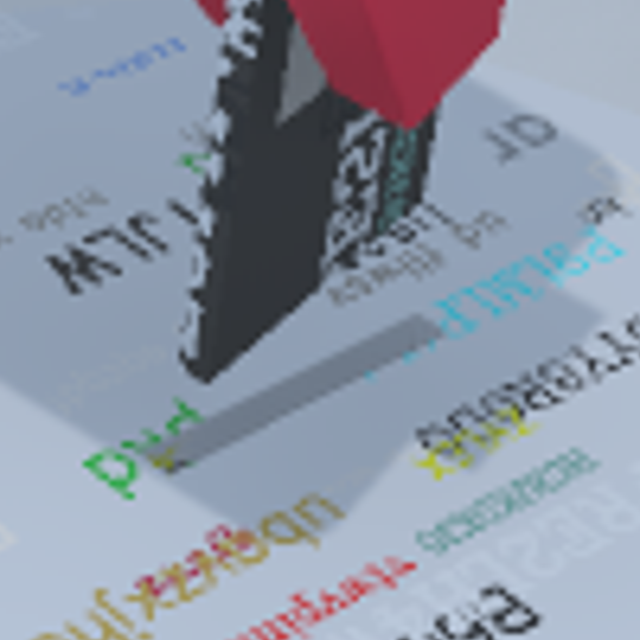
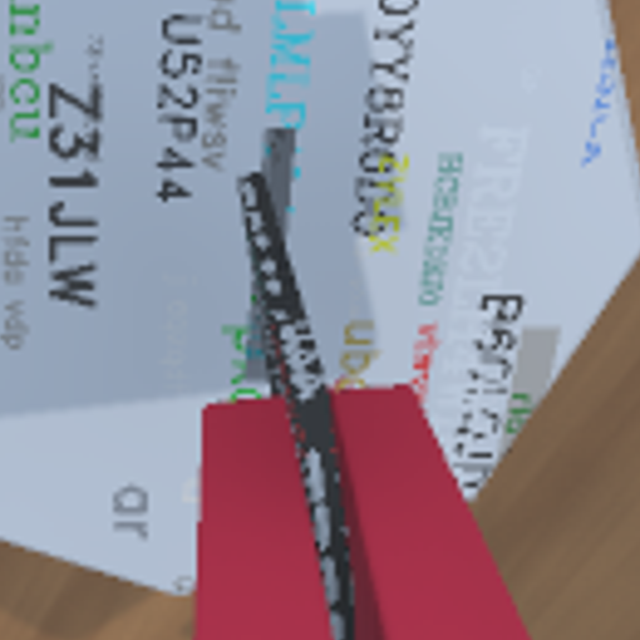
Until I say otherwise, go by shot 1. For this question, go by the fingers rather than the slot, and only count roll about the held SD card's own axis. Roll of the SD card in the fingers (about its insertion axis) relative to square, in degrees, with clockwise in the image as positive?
-5°

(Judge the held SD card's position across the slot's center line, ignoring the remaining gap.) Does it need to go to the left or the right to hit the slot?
right

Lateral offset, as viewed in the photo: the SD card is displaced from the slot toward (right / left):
Left

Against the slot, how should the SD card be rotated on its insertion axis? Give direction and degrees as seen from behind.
Clockwise 12°

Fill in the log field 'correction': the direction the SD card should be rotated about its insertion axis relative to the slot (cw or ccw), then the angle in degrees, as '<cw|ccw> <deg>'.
cw 12

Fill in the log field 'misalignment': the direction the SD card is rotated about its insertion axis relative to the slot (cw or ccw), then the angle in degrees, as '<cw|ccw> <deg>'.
ccw 12

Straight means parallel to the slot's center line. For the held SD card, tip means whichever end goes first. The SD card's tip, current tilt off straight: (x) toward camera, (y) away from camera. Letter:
y

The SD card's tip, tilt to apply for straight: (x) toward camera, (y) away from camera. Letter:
x

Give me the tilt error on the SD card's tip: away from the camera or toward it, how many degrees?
Away from the camera, 2°
